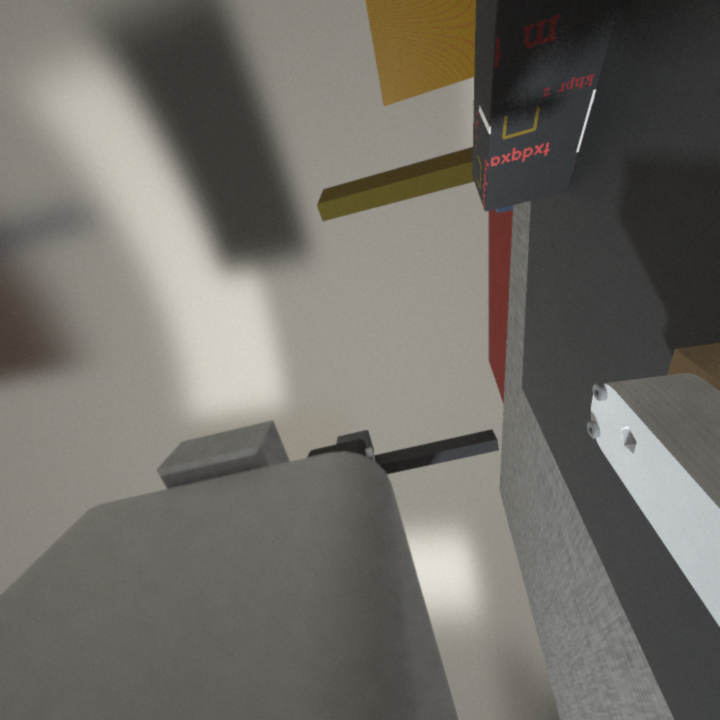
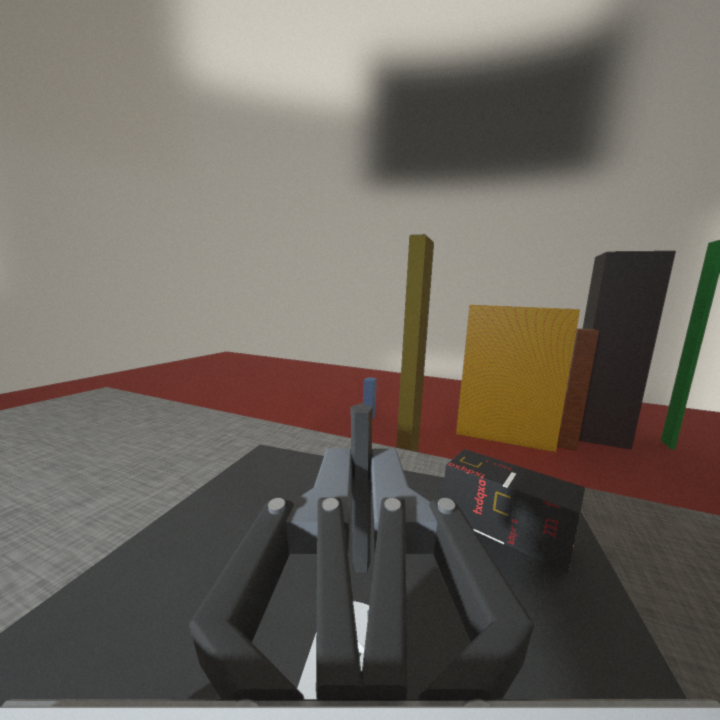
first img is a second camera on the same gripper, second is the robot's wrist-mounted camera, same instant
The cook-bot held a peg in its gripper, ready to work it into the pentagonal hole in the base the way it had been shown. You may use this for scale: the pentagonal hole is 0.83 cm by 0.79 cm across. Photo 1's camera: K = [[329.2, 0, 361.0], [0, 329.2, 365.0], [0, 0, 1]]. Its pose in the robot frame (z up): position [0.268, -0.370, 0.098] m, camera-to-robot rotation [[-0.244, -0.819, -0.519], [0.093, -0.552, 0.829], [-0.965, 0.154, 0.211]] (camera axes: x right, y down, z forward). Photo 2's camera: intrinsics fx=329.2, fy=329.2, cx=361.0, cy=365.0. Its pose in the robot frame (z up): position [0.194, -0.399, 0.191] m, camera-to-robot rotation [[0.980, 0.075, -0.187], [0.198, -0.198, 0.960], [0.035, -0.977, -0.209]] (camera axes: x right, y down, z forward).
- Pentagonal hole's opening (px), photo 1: [628, 439]
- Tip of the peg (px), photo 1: [494, 439]
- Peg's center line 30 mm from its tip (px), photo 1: [411, 457]
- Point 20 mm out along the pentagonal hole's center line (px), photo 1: [559, 445]
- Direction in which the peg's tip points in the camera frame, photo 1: [0.97, -0.24, -0.09]
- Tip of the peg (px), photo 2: [361, 565]
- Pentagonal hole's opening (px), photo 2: [353, 650]
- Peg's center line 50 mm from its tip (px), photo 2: [361, 465]
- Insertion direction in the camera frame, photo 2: [-0.03, 0.98, 0.21]
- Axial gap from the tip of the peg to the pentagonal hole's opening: 39 mm
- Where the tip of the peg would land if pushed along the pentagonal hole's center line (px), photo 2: [358, 641]
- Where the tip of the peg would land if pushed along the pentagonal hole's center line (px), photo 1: [620, 426]
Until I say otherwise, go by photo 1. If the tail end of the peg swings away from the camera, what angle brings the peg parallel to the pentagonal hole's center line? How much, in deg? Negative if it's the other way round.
+5
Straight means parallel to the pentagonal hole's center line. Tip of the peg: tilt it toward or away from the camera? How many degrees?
Toward, 5°
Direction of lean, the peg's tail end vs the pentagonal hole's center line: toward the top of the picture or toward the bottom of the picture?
Down
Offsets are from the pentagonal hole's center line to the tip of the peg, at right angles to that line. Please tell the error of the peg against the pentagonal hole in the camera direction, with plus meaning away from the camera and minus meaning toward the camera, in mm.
+2 mm
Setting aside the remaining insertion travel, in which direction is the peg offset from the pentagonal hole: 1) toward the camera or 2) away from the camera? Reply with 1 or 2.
2
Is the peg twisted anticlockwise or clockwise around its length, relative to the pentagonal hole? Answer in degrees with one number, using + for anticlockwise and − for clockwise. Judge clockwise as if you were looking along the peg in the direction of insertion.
+12
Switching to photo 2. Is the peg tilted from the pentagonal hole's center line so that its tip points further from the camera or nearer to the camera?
Further
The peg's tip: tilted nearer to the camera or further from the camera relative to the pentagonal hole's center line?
Further
